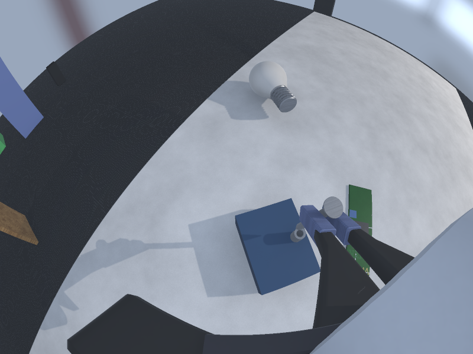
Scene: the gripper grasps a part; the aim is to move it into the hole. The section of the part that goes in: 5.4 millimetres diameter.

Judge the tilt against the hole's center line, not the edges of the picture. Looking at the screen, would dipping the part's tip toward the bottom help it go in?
Yes
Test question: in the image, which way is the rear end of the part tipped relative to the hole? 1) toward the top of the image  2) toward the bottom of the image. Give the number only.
2
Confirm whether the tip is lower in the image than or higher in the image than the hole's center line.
Higher
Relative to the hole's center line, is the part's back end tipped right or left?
Right
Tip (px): [296, 228]
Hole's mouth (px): [300, 233]
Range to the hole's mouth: 16.9 cm
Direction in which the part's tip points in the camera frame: [-0.06, 0.40, 0.91]
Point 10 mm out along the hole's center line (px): [303, 230]
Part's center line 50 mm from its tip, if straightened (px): [318, 207]
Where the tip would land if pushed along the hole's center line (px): [295, 229]
